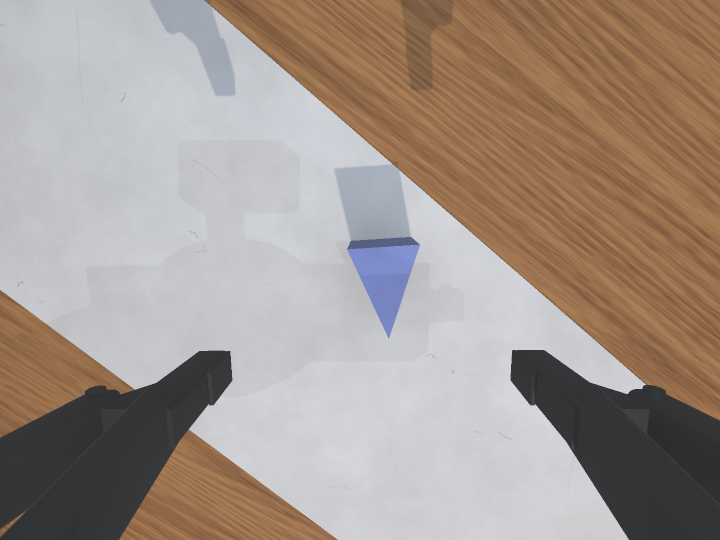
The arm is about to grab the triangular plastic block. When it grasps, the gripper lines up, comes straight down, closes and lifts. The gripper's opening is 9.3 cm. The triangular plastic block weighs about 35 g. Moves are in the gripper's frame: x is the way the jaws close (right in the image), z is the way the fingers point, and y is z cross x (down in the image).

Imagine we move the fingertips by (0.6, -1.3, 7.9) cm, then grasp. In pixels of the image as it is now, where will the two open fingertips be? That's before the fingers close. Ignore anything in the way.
(293, 280) and (470, 279)

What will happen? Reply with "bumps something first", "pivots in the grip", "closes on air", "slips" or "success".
success

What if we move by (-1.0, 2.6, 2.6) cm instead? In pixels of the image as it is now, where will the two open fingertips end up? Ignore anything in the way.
(233, 399) and (460, 399)

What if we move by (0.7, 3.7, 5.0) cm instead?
(288, 395) and (484, 395)

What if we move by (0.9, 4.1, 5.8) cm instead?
(295, 395) and (482, 395)

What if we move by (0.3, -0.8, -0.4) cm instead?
(235, 347) and (526, 346)
